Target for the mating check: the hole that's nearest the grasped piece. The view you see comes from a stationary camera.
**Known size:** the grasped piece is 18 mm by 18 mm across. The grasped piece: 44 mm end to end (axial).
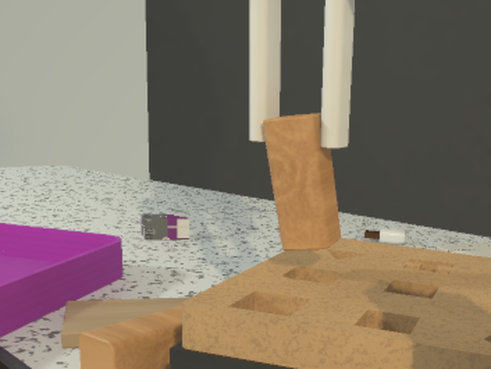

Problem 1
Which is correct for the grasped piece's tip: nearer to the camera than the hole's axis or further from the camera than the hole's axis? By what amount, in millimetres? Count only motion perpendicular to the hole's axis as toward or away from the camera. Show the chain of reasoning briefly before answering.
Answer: Tip at (312, 243), hole at (313, 274)
Gap along the axis ≈ 11.3 mm
Pushed straight in, it lands at (310, 274)
Its miss has a component of 0.2 px further from the camera
Scale that way ≈ 0.69 px/mm
Offset = 0.2 / 0.69 = 0.3 mm
Answer: 0.3 mm further
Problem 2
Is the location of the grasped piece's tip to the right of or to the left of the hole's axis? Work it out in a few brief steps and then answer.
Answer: Tip at (312, 243), hole at (313, 274)
Gap along the axis ≈ 11.3 mm
Pushed straight in, it lands at (310, 274)
Its miss has a component of 2.7 px to the left
Scale that way ≈ 2.77 px/mm
Offset = 2.7 / 2.77 = 1.0 mm
Answer: Left
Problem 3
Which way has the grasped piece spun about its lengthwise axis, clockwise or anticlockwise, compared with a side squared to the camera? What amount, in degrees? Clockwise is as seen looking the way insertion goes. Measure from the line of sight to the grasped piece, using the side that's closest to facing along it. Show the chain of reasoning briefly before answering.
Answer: Across its tip, its midline runs from (290, 244) to (334, 242)
Square to the camera, that would run from (288, 246) to (335, 240)
So it's rolled about 22° clockwise
Answer: 22 degrees clockwise
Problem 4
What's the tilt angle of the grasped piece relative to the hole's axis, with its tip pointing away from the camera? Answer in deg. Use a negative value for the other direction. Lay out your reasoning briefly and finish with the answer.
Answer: If it were straight, the grasped piece would be seen about 78° from end-on
It's seen about 77° from end-on
Its back end leans 78 - 77 = 1° nearer to the camera, so its tip points further from the camera
Answer: 1
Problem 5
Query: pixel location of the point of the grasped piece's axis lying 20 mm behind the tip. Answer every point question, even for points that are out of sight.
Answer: (304, 187)
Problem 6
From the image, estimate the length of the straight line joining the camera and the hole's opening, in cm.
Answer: 23.0 cm
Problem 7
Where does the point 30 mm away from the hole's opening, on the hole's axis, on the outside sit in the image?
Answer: (318, 191)
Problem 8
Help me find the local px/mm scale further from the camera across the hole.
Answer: 0.7
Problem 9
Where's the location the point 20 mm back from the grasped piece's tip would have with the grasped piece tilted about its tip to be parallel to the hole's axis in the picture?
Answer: (315, 187)
